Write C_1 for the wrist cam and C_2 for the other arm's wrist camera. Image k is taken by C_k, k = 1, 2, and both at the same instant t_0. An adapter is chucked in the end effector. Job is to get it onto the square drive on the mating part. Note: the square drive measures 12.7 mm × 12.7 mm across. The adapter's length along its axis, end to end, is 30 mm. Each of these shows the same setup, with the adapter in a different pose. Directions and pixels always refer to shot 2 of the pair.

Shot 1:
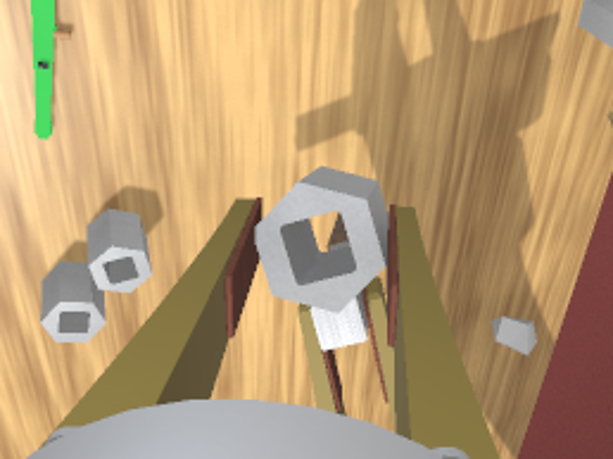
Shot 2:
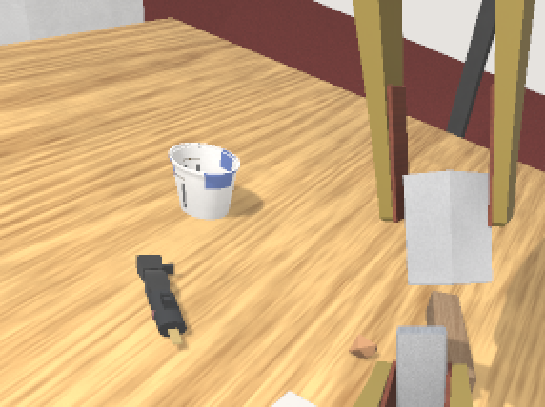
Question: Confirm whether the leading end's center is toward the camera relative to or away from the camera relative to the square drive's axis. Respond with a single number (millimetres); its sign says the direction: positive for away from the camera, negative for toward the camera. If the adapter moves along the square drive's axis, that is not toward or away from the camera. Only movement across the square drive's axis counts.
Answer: +29.2
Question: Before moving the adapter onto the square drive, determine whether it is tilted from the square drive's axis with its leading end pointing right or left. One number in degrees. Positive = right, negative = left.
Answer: +3
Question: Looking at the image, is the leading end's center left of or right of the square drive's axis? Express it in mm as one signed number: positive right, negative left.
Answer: +7.3
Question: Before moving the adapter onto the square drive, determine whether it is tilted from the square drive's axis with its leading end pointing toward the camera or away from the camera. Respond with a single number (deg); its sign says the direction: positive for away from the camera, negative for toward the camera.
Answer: -3
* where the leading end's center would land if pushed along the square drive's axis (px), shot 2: (448, 315)

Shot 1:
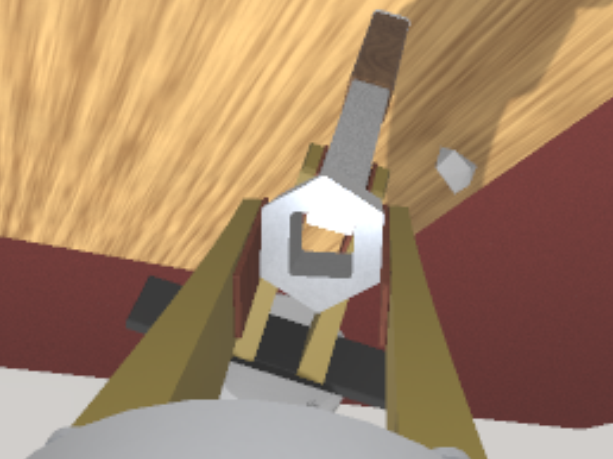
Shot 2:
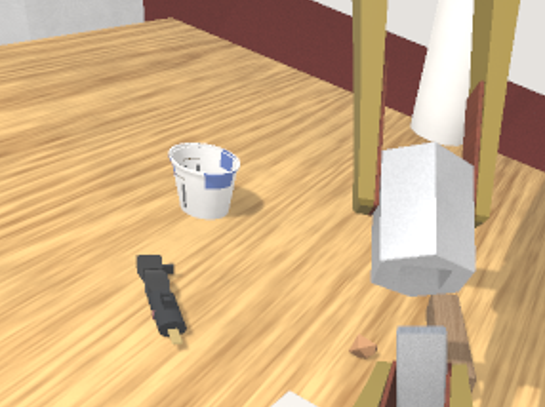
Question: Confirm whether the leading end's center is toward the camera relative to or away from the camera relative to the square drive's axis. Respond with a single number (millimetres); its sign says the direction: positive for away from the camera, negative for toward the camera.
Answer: +4.2
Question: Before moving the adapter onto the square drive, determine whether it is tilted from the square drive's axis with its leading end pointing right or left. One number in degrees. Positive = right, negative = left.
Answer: 0
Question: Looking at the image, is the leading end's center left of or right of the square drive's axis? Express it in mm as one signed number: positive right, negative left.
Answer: 0.0
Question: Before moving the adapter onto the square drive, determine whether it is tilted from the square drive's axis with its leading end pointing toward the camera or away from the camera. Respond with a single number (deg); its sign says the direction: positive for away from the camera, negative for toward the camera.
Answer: -28
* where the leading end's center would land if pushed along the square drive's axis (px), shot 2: (421, 327)

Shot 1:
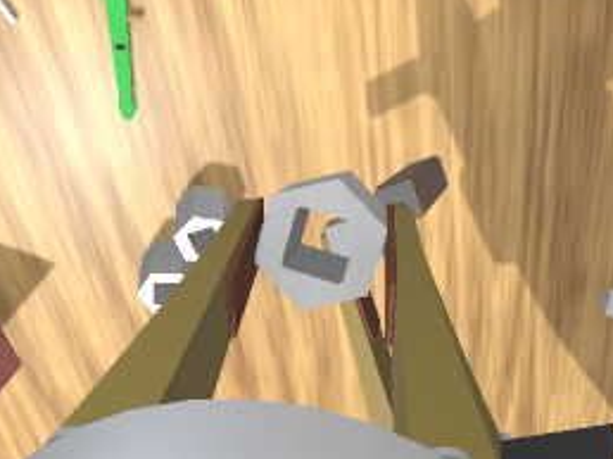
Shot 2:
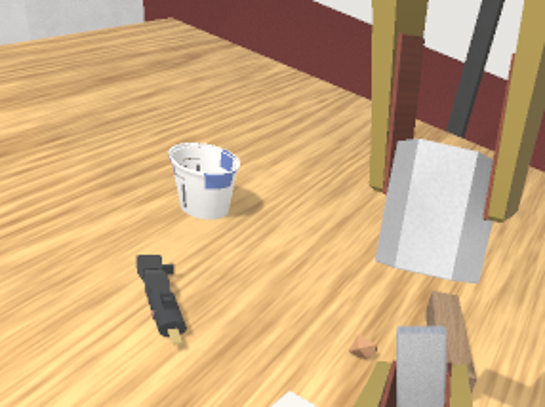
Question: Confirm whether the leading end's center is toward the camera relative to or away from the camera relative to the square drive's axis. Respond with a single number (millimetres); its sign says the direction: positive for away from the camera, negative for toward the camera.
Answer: +7.8
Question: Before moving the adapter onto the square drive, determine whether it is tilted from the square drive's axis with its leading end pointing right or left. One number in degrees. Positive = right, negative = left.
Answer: -11
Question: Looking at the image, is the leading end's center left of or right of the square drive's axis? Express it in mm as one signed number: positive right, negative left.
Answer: +1.2
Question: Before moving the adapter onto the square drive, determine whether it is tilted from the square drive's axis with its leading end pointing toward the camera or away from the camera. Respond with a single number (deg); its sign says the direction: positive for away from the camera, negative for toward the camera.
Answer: 0
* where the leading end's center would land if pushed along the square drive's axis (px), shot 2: (426, 325)

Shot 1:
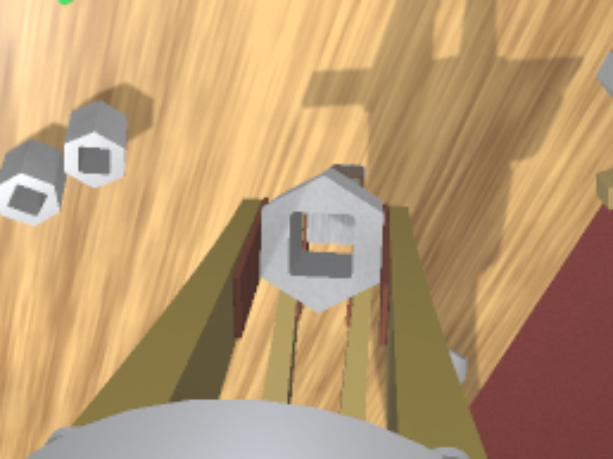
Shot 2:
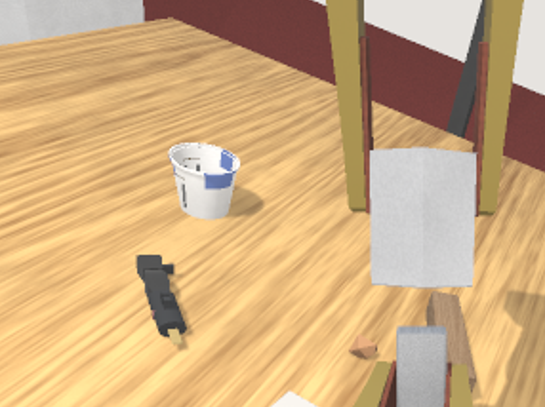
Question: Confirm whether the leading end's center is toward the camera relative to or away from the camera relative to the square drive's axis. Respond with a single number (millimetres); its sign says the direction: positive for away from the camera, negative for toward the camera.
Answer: 0.0
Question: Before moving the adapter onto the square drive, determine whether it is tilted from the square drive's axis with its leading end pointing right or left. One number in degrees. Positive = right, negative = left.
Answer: 0
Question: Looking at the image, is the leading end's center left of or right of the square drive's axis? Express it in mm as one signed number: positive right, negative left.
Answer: 0.0
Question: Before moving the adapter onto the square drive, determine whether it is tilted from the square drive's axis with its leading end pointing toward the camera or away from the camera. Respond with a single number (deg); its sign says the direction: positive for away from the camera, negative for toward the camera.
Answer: 0
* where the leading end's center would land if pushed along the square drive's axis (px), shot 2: (421, 329)

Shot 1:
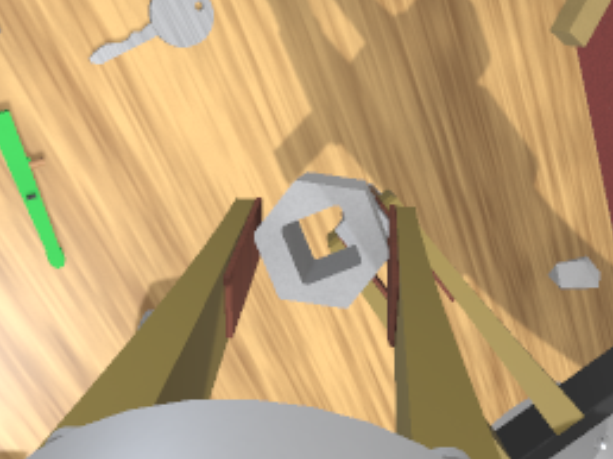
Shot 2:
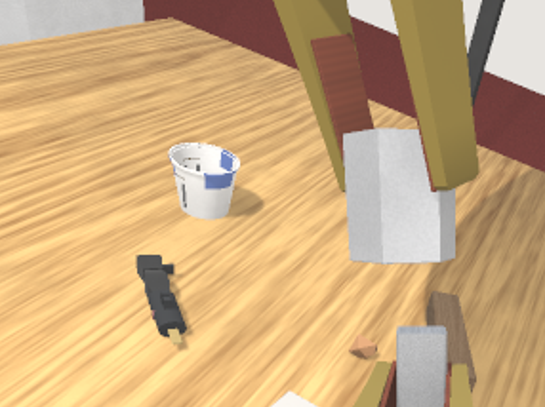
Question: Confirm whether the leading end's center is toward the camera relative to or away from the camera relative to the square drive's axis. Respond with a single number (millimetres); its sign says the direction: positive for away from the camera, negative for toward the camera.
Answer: +8.5
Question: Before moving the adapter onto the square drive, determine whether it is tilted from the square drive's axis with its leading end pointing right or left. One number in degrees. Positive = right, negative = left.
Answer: +2
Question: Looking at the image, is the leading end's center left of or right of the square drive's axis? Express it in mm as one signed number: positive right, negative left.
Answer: -4.7
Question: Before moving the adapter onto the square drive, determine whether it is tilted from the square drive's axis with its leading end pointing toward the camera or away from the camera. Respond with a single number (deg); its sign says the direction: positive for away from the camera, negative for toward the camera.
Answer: +2
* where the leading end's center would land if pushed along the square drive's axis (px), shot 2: (403, 324)
